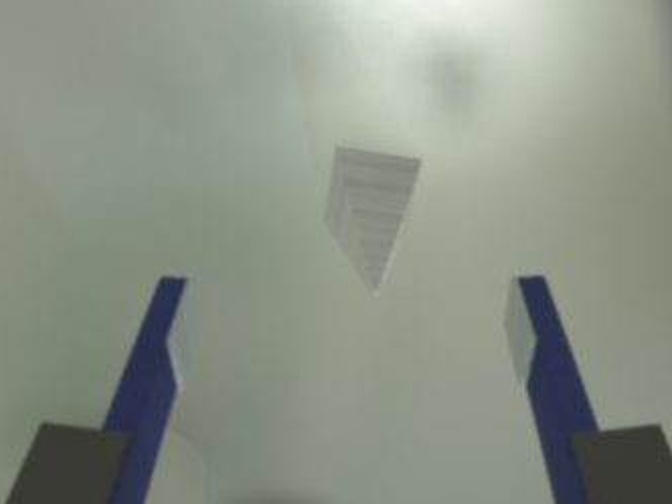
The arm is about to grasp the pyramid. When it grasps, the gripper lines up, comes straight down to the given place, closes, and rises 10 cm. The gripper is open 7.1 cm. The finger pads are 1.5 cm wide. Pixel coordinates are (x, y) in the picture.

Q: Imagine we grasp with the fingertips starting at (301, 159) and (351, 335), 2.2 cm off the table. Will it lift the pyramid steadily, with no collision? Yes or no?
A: No
